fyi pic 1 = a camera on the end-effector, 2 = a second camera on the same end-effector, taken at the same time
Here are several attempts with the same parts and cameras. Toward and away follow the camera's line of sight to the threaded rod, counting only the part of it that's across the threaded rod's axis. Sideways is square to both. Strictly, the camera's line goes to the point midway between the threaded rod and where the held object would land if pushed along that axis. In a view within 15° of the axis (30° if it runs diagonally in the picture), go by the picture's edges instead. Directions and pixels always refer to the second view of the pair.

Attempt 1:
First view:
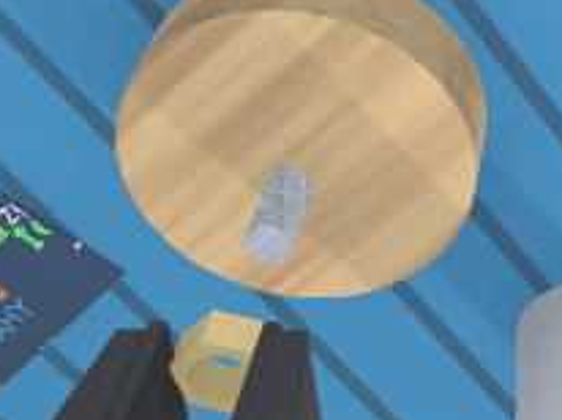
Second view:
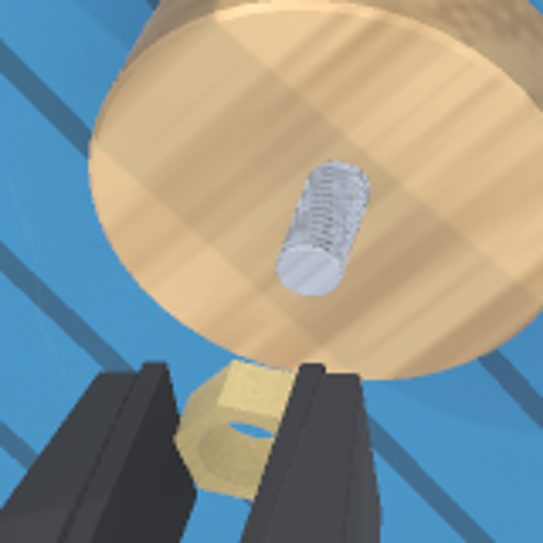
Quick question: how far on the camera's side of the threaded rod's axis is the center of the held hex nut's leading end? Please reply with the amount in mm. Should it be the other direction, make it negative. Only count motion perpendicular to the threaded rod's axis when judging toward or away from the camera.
0
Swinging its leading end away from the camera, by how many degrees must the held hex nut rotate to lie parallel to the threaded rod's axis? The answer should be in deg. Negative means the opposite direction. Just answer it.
0

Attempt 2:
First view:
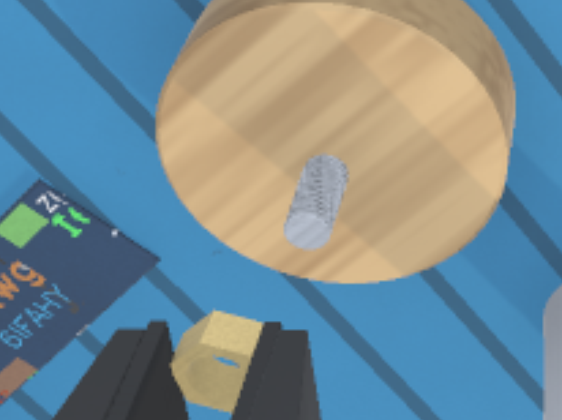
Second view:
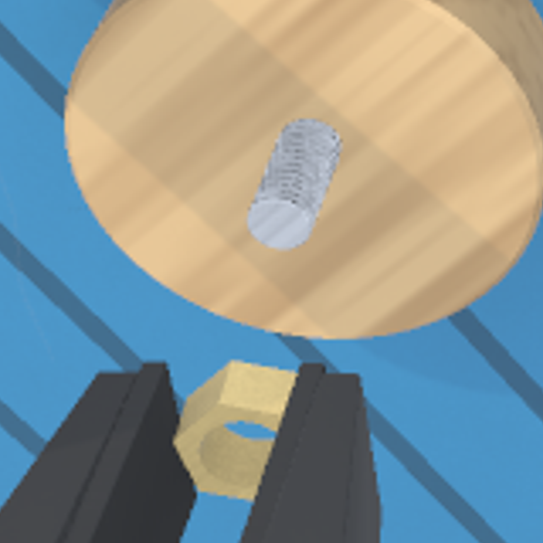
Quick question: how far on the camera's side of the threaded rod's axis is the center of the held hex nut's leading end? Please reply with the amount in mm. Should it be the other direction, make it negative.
0
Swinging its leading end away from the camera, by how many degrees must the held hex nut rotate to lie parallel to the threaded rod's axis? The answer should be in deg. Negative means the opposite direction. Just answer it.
-2

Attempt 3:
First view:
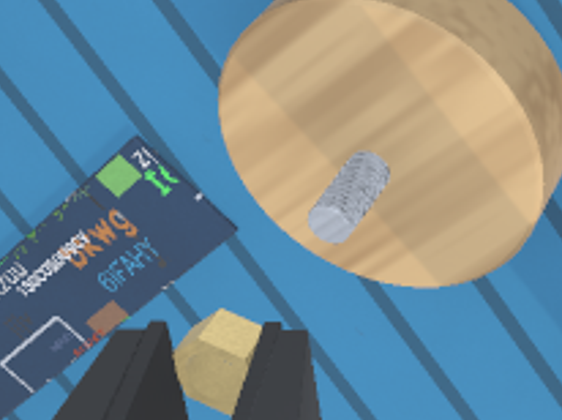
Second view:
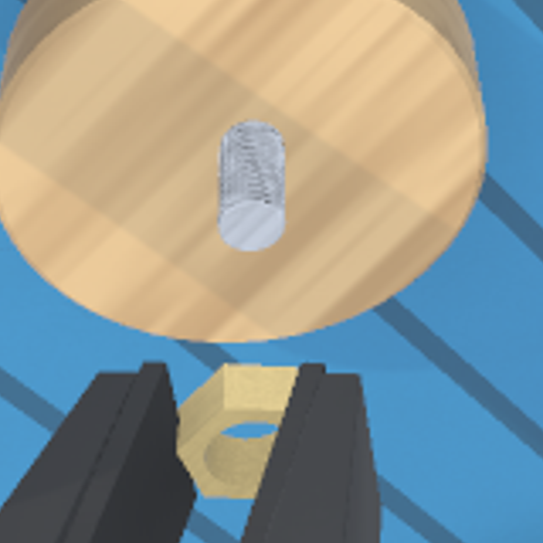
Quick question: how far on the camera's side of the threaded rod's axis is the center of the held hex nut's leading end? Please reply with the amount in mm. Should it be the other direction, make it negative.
0
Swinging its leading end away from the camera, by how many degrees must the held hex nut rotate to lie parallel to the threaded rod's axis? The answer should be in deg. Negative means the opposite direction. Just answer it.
0
